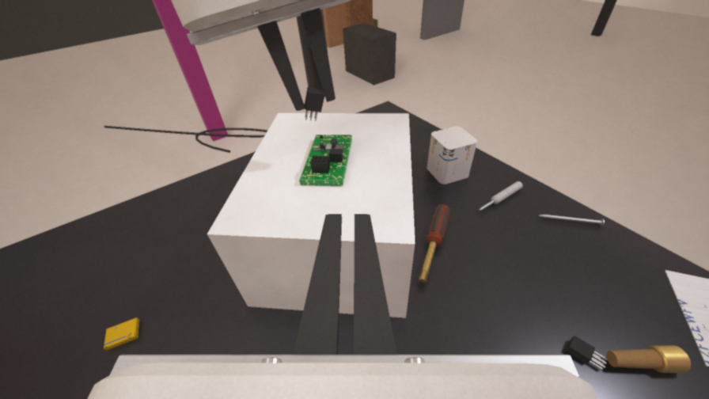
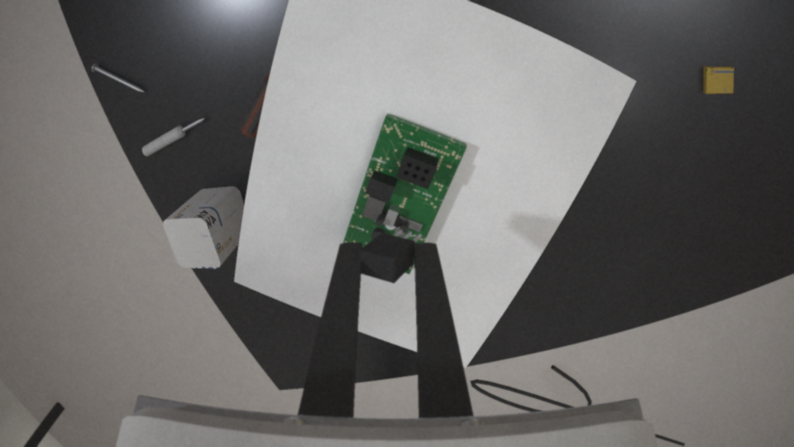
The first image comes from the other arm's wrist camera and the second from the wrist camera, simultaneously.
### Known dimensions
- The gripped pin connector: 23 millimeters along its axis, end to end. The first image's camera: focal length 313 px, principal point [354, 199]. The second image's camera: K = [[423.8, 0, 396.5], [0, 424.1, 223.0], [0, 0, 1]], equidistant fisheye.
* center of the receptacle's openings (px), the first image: [319, 159]
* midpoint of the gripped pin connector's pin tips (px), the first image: [310, 118]
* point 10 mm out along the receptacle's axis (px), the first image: [317, 148]
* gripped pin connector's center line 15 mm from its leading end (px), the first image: [314, 100]
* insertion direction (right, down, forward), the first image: [0.05, 0.73, 0.68]
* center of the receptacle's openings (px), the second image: [416, 172]
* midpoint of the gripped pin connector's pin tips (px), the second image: [409, 237]
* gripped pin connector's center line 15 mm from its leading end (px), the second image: [389, 255]
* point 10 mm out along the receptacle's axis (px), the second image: [413, 182]
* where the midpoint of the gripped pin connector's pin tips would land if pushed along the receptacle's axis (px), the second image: [419, 199]
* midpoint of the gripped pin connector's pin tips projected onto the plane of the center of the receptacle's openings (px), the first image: [315, 151]
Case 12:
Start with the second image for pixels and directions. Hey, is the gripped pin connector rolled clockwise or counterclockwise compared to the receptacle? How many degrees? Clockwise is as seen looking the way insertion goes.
19° counterclockwise
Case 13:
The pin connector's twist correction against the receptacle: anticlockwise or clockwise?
The twist correction is clockwise.
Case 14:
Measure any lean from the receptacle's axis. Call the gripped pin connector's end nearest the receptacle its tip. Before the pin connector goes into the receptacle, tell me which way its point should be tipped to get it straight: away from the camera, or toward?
Toward
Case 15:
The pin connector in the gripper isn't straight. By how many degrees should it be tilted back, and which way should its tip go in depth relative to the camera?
3°, tip toward the camera
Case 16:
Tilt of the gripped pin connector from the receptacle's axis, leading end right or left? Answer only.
right
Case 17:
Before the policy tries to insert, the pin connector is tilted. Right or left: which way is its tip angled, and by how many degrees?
Right, 19 degrees
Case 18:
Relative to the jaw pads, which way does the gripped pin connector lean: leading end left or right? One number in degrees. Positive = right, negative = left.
26
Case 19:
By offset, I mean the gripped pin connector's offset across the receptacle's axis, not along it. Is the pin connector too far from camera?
Yes
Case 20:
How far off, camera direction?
10.9 mm too far from the camera.
